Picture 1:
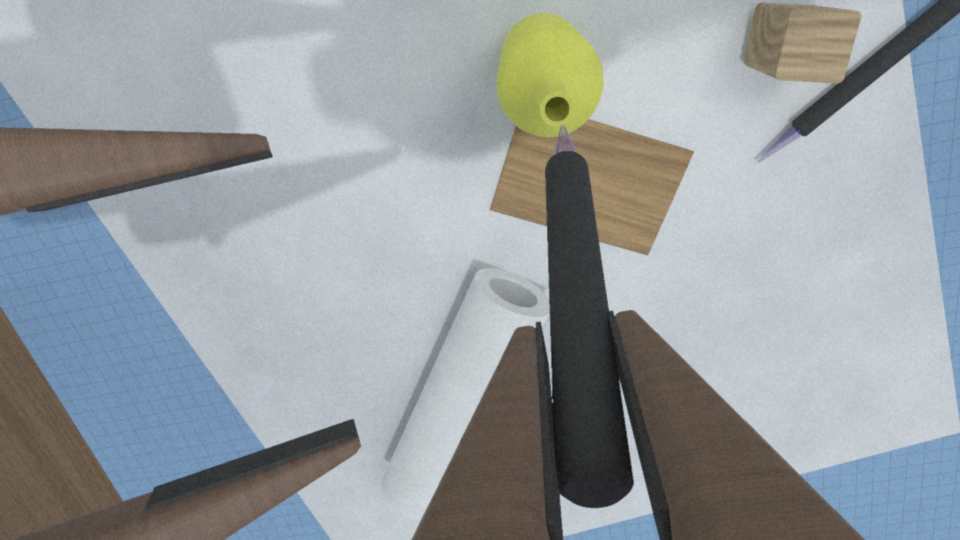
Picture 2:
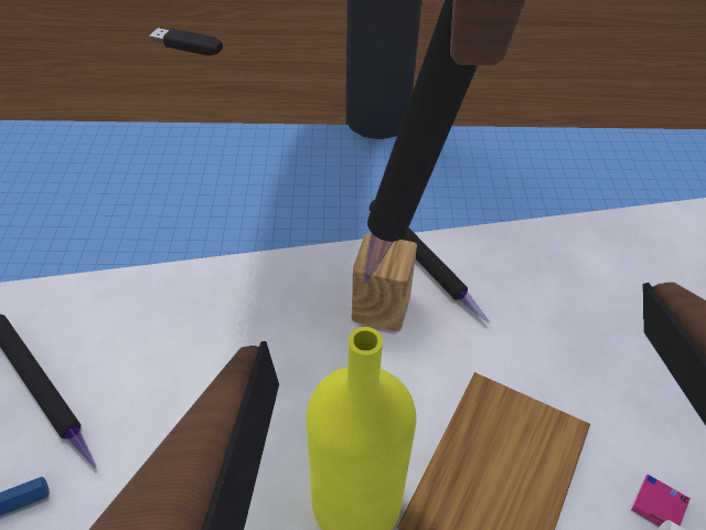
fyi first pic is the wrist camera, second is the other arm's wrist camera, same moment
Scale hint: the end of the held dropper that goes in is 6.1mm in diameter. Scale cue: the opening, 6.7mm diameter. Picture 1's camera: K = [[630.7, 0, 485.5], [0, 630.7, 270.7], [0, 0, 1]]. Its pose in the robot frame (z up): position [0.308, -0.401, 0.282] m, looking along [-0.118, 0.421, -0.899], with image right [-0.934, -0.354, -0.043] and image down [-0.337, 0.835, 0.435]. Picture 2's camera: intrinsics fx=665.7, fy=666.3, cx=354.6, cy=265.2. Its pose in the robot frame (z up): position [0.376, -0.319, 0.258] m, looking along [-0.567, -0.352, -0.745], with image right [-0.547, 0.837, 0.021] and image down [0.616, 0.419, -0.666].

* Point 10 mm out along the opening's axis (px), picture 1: [559, 117]
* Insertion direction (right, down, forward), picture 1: [0.04, -0.43, 0.90]
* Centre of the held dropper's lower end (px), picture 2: [365, 281]
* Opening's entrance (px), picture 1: [557, 109]
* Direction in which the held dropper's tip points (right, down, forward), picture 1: [0.06, -0.61, 0.79]
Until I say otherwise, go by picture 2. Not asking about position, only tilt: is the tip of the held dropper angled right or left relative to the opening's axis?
Left
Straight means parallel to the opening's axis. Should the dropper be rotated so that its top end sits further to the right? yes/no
no
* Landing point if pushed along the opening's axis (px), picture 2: [362, 340]
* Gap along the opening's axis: 25 mm
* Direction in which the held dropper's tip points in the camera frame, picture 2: [-0.22, 0.60, 0.77]
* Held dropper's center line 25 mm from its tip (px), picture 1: [567, 179]
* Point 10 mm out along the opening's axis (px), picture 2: [366, 318]
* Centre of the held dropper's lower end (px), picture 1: [562, 127]
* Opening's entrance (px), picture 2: [365, 340]
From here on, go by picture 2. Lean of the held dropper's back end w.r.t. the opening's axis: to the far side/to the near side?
Near side
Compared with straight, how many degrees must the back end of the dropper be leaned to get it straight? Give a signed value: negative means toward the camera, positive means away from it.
+2.9°
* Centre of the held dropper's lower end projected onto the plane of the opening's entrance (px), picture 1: [556, 106]
